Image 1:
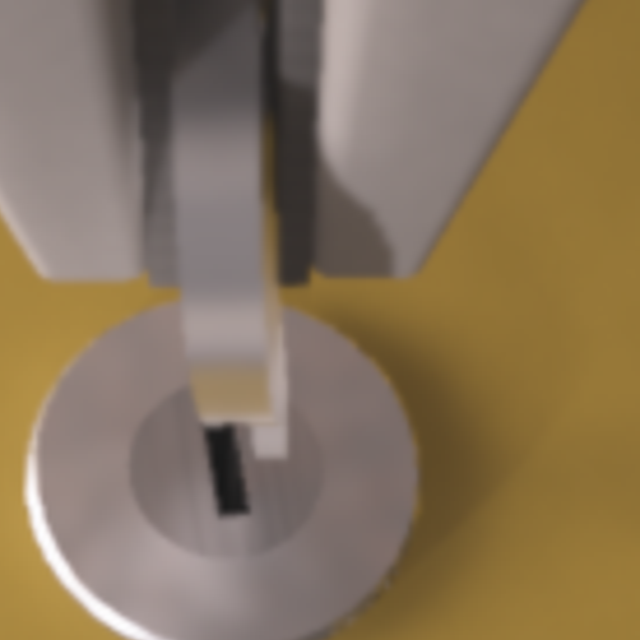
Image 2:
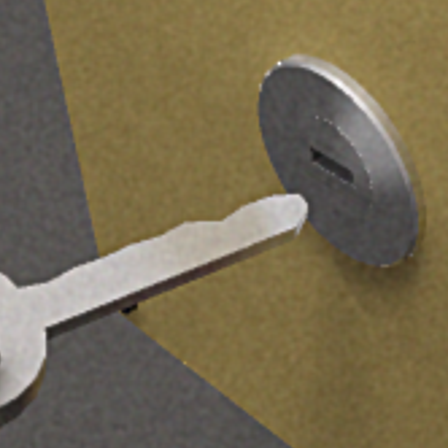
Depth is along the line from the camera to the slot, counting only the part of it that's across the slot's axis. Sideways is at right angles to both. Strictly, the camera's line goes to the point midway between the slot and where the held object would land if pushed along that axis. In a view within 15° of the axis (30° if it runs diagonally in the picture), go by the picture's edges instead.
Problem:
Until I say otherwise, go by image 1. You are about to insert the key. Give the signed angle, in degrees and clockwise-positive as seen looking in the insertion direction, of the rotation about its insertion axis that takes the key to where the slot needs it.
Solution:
-9°
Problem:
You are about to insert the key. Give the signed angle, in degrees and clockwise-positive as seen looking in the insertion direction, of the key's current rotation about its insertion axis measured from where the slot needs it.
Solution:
+9°
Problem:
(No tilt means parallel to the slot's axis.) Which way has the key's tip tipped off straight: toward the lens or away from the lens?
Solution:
Away from the lens, by 10°.
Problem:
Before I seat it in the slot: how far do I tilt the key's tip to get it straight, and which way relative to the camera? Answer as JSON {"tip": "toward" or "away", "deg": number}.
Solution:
{"tip": "toward", "deg": 10}
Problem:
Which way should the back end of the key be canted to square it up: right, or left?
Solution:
It should be canted right.
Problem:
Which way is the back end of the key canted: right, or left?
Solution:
It's canted left.
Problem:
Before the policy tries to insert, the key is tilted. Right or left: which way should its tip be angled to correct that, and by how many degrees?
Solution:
Left, 5 degrees
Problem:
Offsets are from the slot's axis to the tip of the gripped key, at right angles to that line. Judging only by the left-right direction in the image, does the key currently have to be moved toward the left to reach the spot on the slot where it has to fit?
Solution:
Yes
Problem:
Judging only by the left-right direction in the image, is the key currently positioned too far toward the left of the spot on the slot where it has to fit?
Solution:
No
